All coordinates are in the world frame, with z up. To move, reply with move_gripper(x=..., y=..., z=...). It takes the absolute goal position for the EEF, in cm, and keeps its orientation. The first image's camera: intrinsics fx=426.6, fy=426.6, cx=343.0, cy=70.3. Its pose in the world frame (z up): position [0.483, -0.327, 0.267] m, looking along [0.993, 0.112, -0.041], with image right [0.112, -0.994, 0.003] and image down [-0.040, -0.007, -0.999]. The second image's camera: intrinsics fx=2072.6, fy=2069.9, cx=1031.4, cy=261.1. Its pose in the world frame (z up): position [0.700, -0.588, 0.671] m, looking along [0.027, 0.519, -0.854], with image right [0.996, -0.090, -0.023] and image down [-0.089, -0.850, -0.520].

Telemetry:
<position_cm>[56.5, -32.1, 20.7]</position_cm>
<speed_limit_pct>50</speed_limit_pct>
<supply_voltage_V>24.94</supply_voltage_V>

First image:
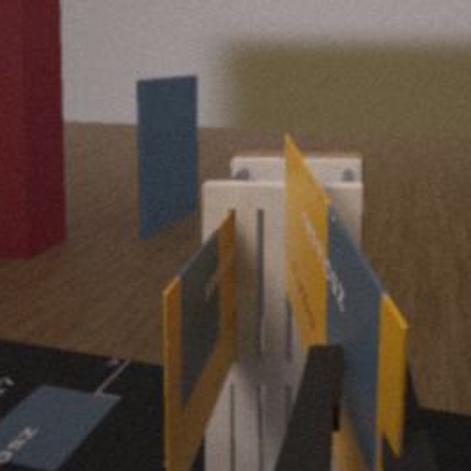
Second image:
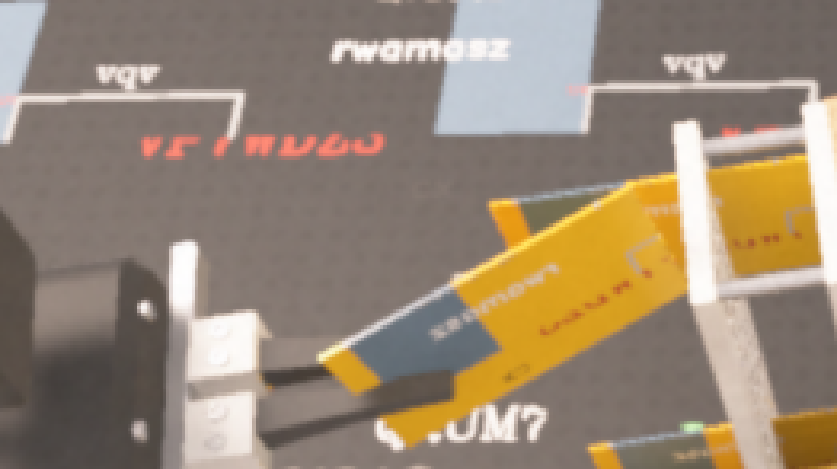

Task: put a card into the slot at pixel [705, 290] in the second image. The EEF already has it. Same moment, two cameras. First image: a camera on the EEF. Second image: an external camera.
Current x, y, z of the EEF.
[56.5, -32.1, 20.7]
